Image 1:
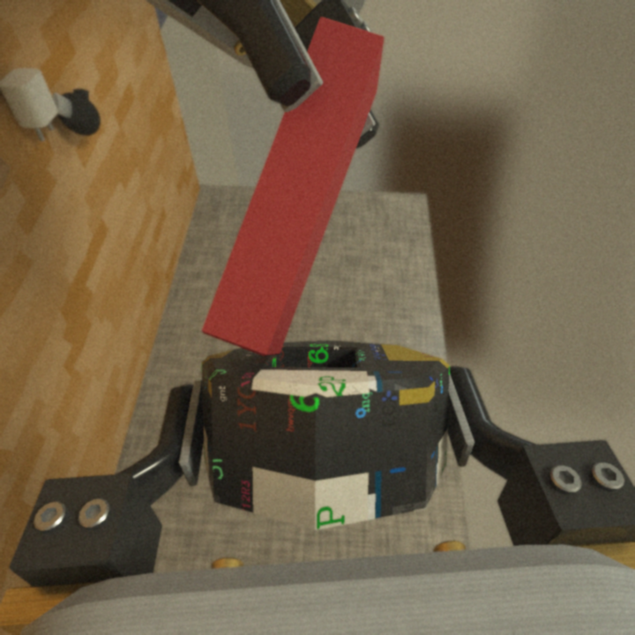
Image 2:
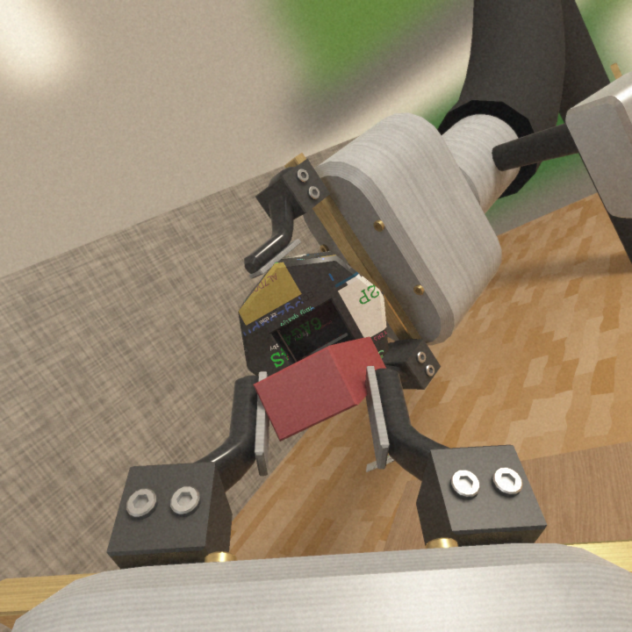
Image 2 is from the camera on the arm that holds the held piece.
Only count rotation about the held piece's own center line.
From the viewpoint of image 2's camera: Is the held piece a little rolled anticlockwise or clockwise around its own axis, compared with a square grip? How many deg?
24 degrees anticlockwise
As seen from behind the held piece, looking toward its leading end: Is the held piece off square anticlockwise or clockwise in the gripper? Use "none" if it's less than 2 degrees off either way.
anticlockwise
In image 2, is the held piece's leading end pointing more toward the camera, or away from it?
away
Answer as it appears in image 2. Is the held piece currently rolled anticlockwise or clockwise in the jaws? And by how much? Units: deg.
24 degrees anticlockwise
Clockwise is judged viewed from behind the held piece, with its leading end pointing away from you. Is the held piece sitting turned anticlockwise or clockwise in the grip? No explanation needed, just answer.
anticlockwise
